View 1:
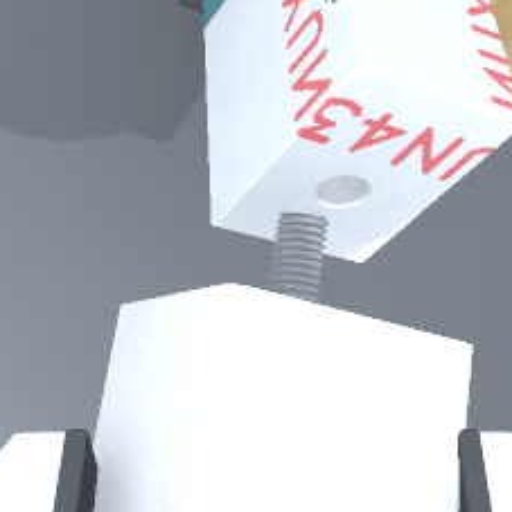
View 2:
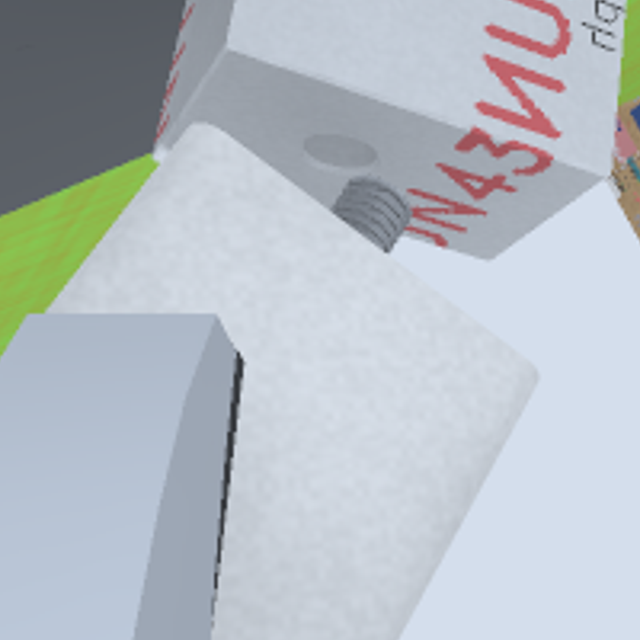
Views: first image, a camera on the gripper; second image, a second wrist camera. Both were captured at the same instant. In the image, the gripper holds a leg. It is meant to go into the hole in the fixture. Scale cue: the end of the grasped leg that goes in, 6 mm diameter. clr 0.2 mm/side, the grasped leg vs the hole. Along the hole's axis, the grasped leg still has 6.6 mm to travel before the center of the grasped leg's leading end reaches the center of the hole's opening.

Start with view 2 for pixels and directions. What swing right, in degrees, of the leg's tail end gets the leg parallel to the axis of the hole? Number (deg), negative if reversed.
21
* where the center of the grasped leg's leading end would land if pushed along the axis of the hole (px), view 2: [392, 127]
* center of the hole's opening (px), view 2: [339, 155]
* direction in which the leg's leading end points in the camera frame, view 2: [0.41, -0.75, 0.52]
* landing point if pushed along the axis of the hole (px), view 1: [299, 169]
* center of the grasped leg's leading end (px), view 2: [381, 198]
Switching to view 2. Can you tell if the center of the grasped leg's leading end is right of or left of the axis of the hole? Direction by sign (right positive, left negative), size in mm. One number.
4.0
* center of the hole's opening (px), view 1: [342, 192]
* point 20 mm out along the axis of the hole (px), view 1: [363, 339]
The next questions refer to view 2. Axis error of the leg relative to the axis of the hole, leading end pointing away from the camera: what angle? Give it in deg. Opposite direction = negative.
9
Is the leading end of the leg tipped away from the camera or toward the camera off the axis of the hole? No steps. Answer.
away
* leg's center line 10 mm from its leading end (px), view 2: [321, 290]
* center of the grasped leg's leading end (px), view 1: [304, 215]
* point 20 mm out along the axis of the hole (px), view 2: [303, 371]
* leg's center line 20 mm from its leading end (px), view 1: [278, 392]
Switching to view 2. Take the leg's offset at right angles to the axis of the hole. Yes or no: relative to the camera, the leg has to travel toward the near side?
No
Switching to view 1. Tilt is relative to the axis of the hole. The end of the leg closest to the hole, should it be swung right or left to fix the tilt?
It should be swung left.
